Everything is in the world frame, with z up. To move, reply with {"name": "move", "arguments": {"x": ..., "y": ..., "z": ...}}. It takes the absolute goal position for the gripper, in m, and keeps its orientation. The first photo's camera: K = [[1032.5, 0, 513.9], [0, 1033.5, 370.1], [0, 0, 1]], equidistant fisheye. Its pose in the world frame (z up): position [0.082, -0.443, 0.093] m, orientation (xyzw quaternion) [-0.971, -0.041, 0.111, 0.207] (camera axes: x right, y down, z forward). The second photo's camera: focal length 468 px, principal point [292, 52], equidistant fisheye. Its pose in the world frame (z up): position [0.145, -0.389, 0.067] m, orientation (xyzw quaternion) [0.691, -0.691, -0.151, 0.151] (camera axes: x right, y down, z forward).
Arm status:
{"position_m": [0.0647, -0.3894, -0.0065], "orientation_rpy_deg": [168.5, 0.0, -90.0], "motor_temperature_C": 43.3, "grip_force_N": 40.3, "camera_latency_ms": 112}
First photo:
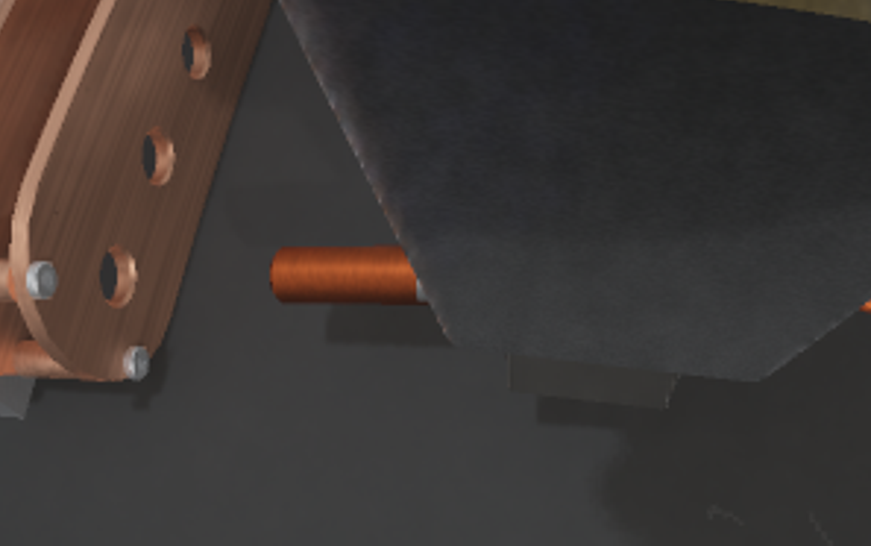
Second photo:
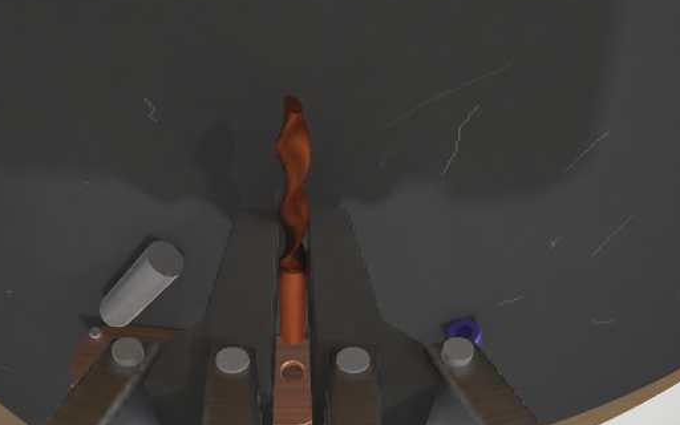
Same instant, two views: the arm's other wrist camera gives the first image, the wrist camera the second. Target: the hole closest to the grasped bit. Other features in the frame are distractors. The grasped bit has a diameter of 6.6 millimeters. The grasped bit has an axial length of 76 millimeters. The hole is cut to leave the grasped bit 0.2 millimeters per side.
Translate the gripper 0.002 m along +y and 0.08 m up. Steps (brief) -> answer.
Now at [0.0647, -0.3894, -0.0065]
Move by [0.0000, 0.0020, 0.0800]
x: 0.0647 + 0.0000 = 0.0647
y: -0.3894 + 0.0020 = -0.3874
z: -0.0065 + 0.0800 = 0.0735
Answer: {"name": "move", "arguments": {"x": 0.0647, "y": -0.3874, "z": 0.0735}}
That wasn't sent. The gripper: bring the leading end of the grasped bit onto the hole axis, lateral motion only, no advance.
{"name": "move", "arguments": {"x": 0.0647, "y": -0.3894, "z": -0.0065}}
